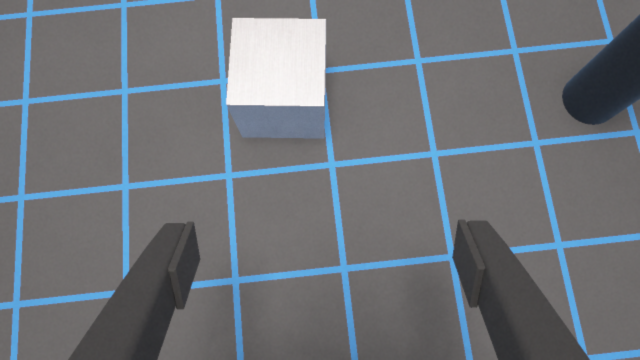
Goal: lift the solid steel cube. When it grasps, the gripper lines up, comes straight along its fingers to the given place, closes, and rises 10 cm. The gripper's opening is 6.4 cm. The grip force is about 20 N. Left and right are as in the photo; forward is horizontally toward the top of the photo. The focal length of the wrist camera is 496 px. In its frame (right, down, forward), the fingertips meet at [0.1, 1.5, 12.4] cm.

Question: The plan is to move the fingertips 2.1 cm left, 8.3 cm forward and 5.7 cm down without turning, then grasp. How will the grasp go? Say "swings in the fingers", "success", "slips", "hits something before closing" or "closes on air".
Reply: success
